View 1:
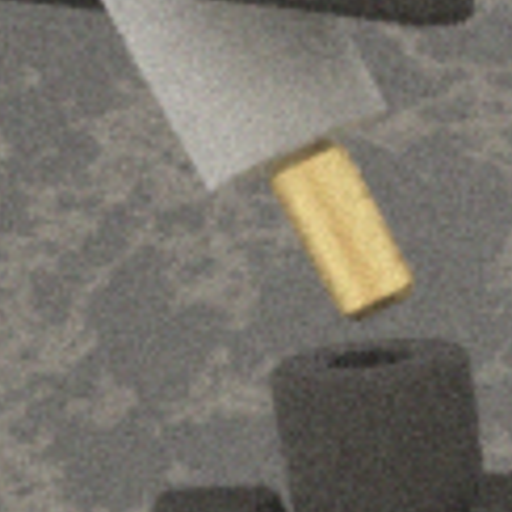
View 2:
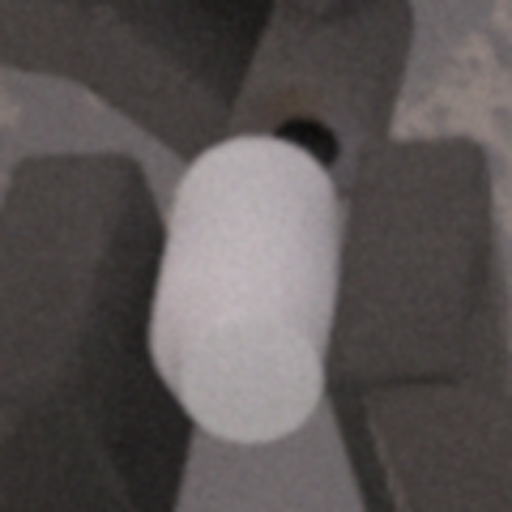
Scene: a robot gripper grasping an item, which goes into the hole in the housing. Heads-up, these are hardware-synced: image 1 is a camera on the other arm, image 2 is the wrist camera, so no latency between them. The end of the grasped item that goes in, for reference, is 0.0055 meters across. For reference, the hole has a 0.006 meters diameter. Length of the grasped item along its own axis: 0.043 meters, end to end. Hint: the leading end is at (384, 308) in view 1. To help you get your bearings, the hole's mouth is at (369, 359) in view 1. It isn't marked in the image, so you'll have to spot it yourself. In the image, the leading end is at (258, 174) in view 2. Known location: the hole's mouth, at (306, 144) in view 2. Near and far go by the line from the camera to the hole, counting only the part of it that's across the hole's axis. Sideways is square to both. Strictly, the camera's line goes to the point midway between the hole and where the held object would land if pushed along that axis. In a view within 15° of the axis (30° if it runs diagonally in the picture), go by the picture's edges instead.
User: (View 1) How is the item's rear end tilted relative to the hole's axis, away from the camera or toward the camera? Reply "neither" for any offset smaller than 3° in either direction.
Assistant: away
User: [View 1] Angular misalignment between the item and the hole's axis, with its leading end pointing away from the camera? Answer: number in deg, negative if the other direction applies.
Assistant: -8
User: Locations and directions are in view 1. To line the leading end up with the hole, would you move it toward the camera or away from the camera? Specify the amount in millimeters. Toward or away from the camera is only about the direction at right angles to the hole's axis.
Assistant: away, 3 mm
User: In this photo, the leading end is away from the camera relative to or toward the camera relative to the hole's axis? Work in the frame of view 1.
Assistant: toward
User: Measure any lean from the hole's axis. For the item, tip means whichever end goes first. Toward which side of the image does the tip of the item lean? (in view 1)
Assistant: Right
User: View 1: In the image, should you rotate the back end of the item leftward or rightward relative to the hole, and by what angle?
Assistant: Rightward, 20°
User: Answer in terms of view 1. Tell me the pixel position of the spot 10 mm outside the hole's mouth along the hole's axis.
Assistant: (346, 211)
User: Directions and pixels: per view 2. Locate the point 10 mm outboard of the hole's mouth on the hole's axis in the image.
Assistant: (285, 210)
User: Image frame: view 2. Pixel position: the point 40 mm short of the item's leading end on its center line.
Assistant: (253, 358)
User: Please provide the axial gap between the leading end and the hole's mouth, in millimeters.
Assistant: 4 mm
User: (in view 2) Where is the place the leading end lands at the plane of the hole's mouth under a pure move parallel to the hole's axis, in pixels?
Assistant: (267, 149)
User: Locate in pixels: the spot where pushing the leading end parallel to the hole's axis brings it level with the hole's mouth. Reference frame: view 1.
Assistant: (392, 366)
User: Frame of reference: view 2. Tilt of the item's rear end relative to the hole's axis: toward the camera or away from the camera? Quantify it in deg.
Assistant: toward, 21°
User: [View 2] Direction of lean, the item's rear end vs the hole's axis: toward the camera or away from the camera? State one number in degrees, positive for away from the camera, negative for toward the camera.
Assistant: -21
